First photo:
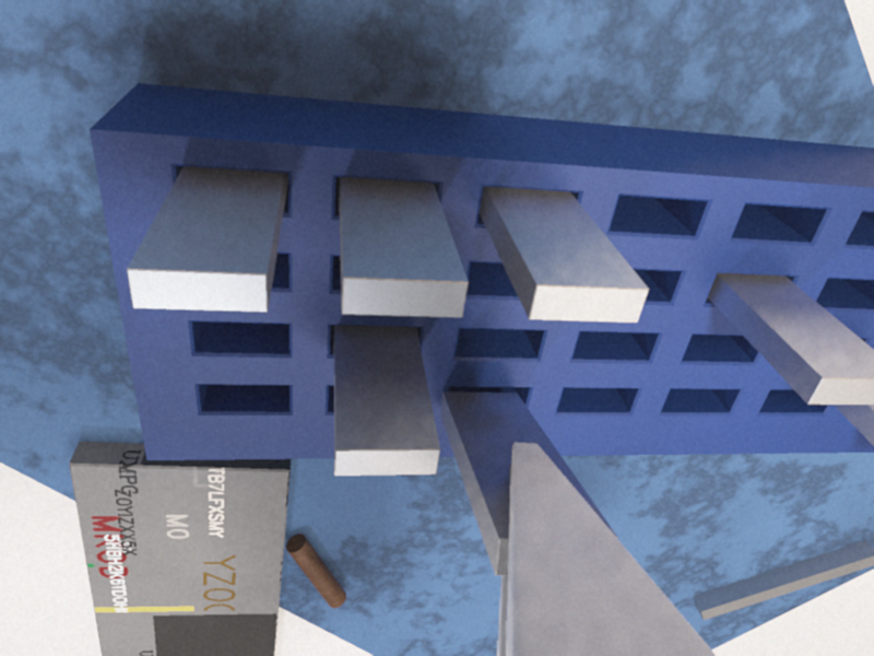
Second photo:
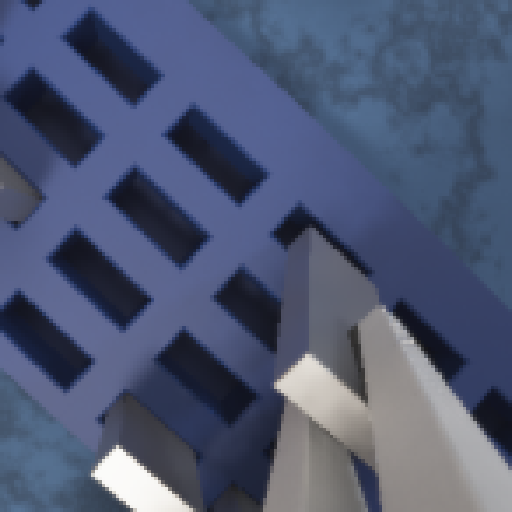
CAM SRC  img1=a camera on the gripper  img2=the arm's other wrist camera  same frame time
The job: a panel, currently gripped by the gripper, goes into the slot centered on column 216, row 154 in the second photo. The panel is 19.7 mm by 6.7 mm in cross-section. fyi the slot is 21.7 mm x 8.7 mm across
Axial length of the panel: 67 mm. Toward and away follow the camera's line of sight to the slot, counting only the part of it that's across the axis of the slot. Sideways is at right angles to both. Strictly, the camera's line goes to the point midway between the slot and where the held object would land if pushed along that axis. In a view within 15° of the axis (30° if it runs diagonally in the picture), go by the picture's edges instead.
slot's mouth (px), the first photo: (598, 401)
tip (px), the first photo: (478, 404)
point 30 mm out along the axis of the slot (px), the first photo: (642, 484)
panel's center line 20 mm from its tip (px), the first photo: (495, 436)
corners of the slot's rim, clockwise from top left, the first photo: (564, 389), (639, 389), (630, 414), (557, 414)
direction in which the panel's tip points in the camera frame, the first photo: [-0.13, -0.25, 0.96]
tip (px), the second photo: (332, 267)
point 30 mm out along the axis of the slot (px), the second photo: (229, 136)
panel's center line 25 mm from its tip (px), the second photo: (335, 308)
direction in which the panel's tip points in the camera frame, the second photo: [0.09, -0.17, 0.98]
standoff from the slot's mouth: 2.5 mm
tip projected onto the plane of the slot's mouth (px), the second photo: (329, 267)
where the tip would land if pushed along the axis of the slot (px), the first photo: (477, 398)

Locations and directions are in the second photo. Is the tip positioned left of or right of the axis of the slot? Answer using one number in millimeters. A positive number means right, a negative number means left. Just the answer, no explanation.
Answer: 24.5

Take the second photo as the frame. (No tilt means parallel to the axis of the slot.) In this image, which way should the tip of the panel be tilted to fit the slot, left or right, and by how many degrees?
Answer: Left, 10.9 degrees

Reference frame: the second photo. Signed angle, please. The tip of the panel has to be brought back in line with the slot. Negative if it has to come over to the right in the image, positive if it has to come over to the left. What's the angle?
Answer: 10.9°

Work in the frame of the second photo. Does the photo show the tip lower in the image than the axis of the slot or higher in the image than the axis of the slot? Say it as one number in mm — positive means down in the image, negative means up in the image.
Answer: 24.1

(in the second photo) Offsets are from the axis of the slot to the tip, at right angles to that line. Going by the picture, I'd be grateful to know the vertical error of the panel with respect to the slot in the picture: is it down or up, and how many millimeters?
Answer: Down, 24.1 mm

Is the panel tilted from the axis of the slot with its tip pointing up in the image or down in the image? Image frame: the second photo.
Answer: up

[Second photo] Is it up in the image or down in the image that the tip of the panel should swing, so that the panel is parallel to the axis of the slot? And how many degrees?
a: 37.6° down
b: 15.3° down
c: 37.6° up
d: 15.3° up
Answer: b
